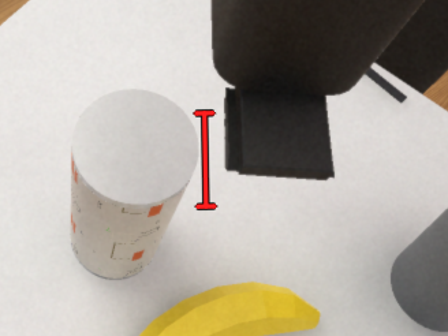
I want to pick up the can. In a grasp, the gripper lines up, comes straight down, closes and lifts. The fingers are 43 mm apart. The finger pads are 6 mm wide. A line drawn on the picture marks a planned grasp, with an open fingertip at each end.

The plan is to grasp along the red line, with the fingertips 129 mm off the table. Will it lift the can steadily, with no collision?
No
